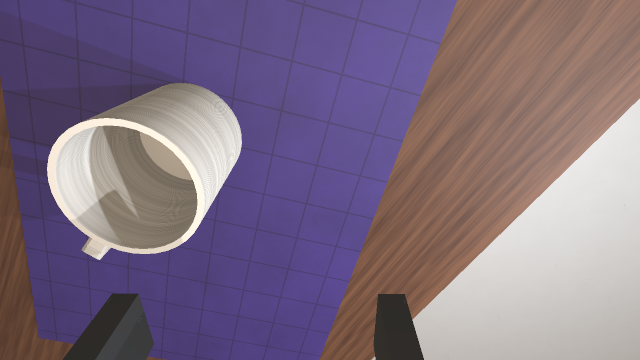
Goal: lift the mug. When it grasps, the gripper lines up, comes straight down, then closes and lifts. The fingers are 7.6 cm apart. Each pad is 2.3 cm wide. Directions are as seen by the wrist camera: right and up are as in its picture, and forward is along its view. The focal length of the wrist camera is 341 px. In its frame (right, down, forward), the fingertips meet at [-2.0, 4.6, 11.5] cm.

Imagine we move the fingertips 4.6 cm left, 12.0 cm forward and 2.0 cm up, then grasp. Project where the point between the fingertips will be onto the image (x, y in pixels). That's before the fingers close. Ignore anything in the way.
[224, 216]

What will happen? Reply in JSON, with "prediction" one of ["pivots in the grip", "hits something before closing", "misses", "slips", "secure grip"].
{"prediction": "hits something before closing"}

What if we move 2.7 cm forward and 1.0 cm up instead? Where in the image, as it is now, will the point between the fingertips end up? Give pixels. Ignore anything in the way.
[272, 264]

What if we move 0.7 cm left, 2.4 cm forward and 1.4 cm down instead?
[254, 326]

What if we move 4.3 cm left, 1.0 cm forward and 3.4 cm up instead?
[148, 211]

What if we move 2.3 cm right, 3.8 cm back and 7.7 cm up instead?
[337, 43]

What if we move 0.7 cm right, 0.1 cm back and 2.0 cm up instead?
[283, 258]

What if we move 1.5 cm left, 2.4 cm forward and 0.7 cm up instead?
[235, 275]

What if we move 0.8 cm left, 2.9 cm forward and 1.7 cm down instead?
[254, 328]
